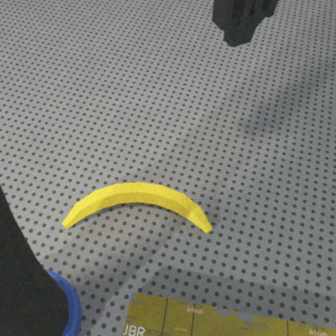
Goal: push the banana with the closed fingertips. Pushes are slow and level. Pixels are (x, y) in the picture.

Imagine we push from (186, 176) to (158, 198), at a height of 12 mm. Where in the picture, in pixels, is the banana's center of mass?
(138, 200)

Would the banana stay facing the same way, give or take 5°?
No.
